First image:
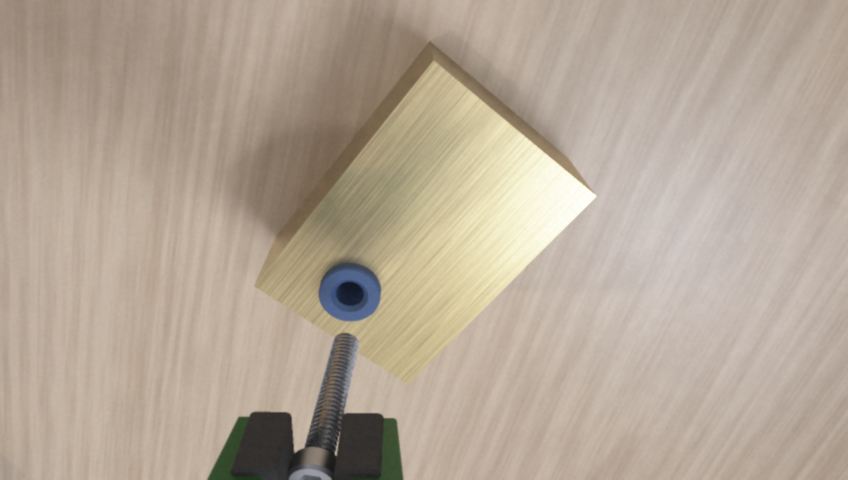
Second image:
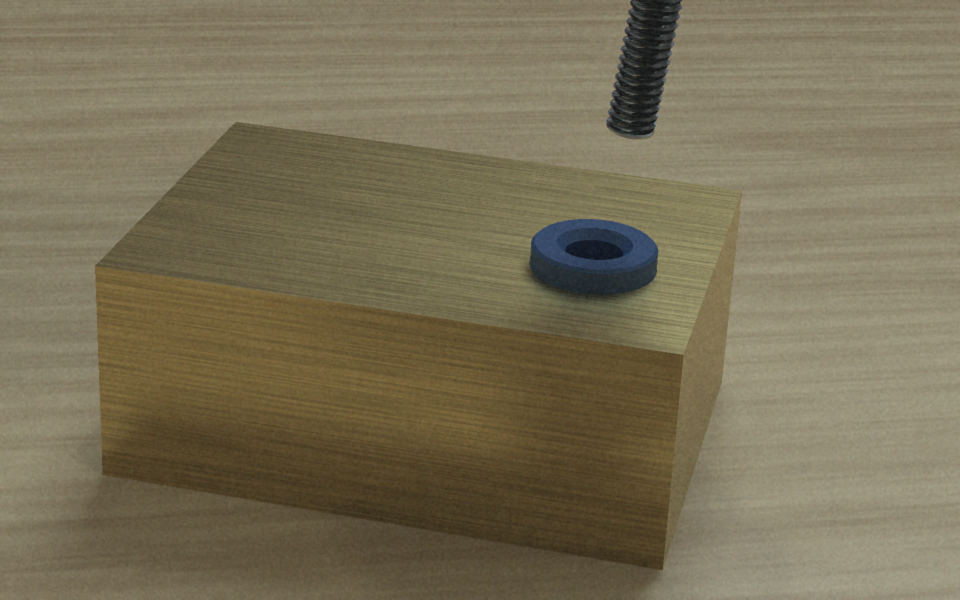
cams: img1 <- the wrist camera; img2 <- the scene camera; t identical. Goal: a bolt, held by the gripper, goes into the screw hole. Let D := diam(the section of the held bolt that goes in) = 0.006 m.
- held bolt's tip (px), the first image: [346, 341]
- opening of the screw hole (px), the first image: [349, 296]
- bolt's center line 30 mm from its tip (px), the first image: [320, 446]
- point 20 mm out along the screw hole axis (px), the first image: [341, 343]
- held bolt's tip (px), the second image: [629, 129]
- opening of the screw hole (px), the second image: [594, 243]
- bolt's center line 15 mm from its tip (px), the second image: [654, 10]
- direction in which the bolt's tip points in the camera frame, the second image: [-0.16, 0.87, 0.46]
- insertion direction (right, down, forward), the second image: [-0.04, 0.90, 0.44]
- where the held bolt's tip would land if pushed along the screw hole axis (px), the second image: [621, 238]
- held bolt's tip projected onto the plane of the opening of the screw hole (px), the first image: [351, 309]

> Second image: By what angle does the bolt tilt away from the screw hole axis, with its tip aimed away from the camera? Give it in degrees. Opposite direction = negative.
+1

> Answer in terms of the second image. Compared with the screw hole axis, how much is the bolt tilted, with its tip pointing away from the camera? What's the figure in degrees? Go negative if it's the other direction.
+1

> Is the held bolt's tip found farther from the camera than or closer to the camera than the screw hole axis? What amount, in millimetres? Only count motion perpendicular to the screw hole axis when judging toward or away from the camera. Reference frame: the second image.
farther, 2 mm

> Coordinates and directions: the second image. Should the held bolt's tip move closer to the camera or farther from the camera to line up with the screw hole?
closer

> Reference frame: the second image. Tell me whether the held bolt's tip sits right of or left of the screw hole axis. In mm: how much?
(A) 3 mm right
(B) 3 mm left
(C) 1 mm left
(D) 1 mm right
A

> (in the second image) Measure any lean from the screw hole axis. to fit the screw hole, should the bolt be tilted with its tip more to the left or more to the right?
right

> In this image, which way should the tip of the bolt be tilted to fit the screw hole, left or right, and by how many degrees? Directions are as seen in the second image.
Right, 7 degrees

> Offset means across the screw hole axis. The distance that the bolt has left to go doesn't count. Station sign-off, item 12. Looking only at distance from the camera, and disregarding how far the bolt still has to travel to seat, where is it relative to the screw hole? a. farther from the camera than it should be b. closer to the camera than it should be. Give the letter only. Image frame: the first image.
a

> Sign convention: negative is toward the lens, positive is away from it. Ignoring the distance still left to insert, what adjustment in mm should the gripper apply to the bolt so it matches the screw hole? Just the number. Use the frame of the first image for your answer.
-4
